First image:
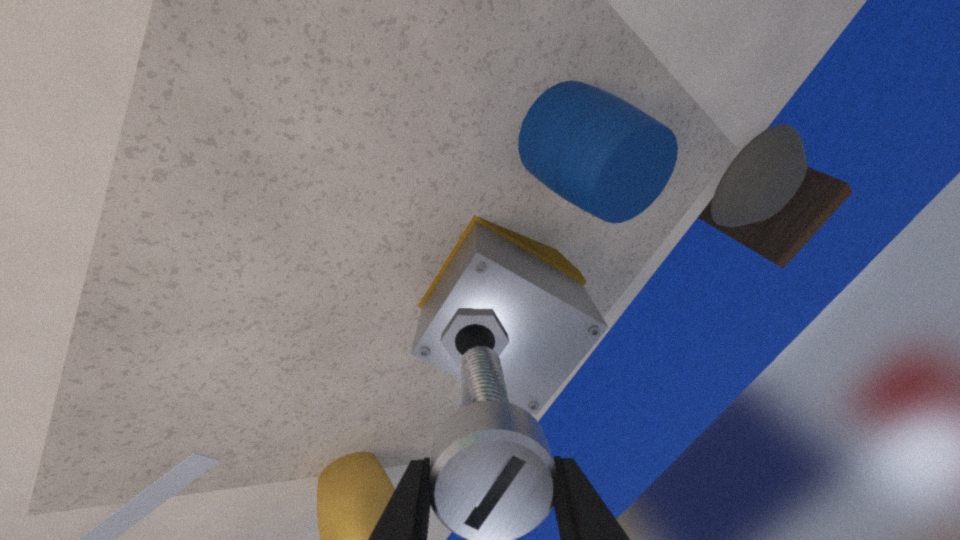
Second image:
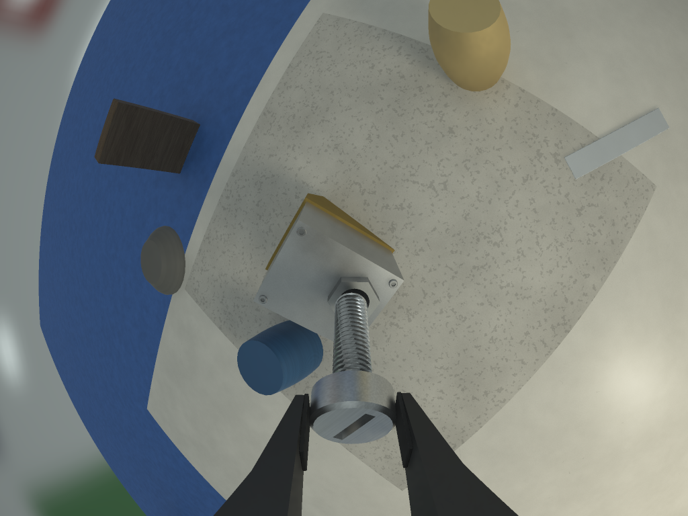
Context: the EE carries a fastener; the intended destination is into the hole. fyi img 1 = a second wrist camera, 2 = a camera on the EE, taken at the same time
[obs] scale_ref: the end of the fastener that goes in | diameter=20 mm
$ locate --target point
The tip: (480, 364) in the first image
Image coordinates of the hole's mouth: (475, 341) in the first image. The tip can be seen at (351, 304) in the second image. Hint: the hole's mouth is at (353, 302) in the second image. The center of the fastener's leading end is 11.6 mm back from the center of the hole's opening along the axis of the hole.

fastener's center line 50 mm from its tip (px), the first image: (486, 424)
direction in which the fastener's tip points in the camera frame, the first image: [-0.05, -0.21, 0.98]
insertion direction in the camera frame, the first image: [-0.02, -0.37, 0.93]
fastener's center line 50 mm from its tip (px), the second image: (352, 368)
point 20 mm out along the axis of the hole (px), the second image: (355, 319)
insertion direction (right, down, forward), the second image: [-0.02, -0.37, 0.93]
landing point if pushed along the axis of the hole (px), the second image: (350, 295)
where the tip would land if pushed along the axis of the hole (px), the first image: (479, 350)
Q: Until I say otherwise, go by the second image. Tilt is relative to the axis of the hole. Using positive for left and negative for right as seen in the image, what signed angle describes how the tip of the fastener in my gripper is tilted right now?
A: -2°
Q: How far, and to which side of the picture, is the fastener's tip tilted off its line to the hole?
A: 2° to the right
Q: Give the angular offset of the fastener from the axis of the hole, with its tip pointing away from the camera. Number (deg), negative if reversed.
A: -9
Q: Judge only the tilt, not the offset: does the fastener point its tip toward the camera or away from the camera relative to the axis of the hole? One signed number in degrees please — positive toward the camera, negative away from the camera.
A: 9
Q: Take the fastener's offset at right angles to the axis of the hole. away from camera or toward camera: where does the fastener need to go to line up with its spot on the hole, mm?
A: away from camera, 5 mm
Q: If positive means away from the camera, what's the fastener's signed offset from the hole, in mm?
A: -5 mm
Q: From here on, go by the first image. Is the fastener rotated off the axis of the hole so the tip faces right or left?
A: left
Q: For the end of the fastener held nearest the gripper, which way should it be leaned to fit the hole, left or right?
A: left
